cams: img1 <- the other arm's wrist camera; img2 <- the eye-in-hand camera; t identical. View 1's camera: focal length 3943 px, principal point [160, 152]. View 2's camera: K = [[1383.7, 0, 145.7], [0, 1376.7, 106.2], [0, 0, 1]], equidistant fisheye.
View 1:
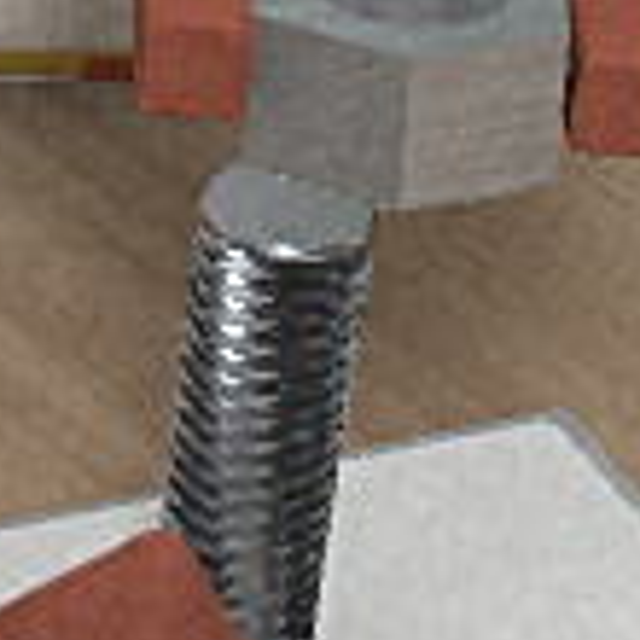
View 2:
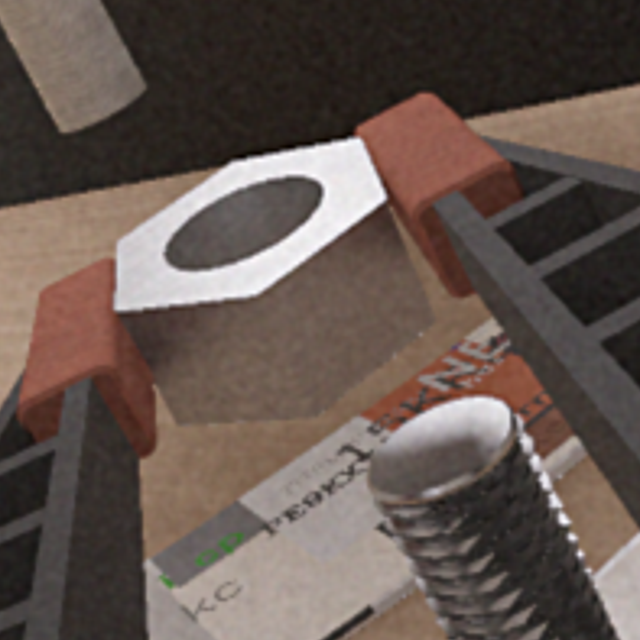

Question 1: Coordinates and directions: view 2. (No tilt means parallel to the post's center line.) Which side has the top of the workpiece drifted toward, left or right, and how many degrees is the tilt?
Right, 2.8°
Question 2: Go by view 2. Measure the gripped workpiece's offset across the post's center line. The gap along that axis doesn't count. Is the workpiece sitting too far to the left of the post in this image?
Yes
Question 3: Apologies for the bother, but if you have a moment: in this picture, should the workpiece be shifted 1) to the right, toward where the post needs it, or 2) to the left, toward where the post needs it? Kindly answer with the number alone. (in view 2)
1
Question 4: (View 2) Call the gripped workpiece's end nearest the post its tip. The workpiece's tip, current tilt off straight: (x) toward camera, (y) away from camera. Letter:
y
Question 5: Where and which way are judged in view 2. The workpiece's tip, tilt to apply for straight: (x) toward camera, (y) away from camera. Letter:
x
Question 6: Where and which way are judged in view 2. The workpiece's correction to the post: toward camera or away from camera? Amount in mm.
Toward camera, 9 mm.
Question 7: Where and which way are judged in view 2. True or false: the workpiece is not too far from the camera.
False
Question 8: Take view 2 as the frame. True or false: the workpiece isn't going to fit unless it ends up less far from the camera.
True
